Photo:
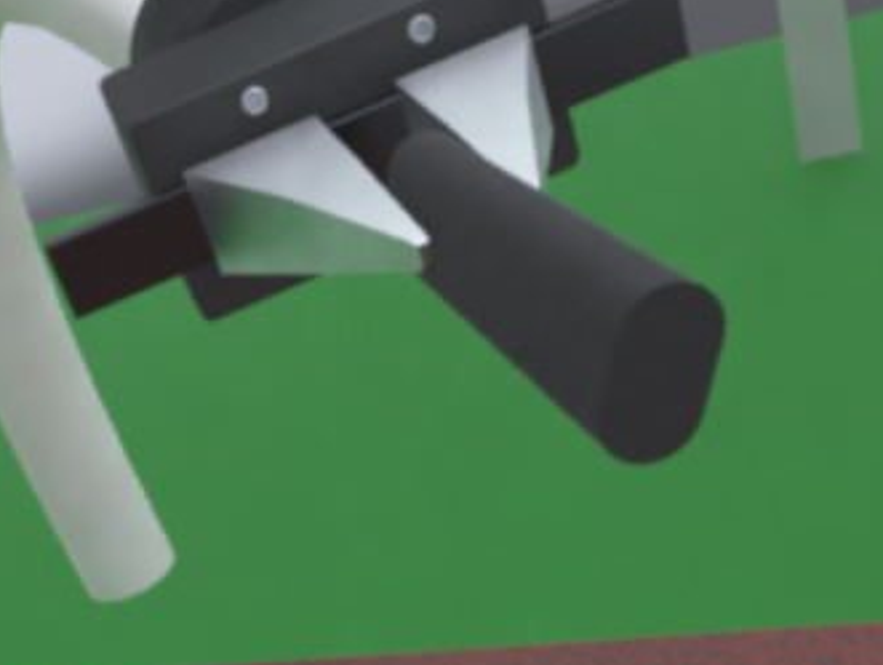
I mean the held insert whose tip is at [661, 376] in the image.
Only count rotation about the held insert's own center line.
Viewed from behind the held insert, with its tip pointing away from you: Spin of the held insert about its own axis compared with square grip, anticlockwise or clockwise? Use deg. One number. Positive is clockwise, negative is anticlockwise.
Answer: -26
